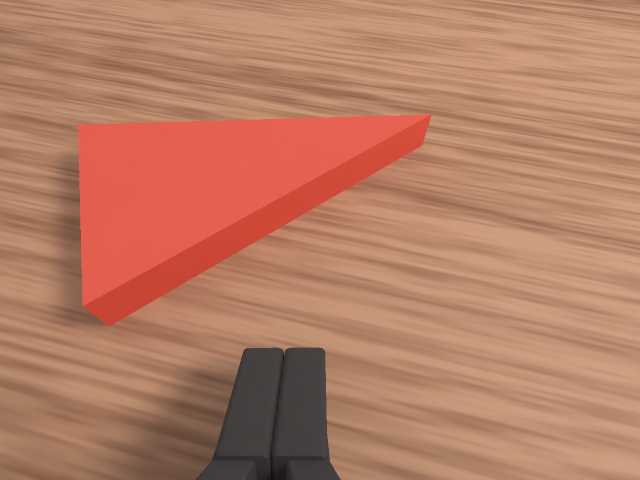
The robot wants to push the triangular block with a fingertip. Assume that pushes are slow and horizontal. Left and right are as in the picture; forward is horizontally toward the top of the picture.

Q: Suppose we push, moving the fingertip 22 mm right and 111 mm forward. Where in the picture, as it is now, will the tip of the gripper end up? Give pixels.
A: (354, 82)

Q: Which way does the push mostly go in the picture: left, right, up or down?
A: up

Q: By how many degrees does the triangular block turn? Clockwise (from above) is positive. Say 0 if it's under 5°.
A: -30
